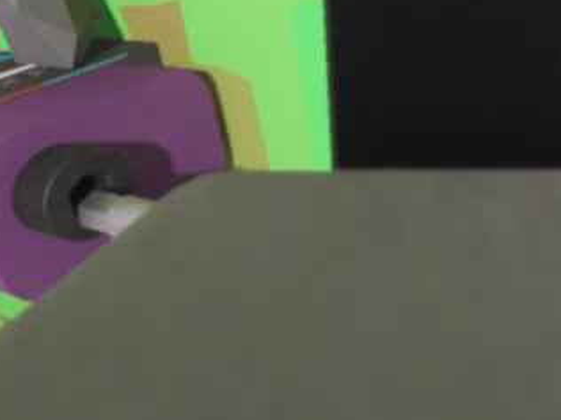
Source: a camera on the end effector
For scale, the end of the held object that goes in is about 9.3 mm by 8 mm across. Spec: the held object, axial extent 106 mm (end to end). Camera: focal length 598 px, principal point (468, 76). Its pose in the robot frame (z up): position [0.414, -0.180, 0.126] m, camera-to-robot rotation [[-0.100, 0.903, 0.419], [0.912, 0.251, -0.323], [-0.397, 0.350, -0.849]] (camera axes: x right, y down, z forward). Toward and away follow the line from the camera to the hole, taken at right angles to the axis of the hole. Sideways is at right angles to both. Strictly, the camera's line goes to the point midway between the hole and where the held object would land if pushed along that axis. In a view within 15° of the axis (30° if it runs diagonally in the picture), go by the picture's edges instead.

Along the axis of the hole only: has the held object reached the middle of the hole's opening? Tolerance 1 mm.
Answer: yes
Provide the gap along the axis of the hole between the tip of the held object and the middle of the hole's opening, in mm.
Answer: 0
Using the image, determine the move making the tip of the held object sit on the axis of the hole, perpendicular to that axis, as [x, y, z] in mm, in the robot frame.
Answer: [-3.2, -0.6, -0.6]
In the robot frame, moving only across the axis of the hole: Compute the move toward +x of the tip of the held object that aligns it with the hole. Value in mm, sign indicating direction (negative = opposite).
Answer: -3
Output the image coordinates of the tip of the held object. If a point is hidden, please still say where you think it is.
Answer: (95, 208)
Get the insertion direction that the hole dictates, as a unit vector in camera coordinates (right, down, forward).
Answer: [-0.92, -0.08, 0.39]
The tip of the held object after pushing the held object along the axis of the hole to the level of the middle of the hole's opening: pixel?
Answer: (94, 208)
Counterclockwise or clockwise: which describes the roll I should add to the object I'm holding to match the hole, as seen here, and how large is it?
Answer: Counterclockwise, 10°.
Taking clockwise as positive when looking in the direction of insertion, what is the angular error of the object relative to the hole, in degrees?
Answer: 10°
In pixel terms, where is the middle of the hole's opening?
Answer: (92, 195)
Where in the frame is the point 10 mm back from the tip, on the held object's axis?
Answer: (125, 216)
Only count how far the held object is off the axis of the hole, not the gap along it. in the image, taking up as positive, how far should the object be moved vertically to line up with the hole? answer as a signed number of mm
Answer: +3 mm
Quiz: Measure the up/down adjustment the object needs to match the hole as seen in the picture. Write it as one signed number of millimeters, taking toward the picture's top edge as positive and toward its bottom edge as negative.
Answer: +3 mm
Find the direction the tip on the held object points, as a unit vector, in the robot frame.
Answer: [0.18, -0.98, 0.00]
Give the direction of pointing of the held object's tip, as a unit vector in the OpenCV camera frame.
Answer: [-0.92, -0.08, 0.39]
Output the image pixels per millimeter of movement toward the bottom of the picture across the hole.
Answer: 4.7
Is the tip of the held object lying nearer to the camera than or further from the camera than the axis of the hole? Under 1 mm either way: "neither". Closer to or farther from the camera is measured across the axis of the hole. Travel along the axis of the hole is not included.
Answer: further
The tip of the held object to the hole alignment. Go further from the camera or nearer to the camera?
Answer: nearer
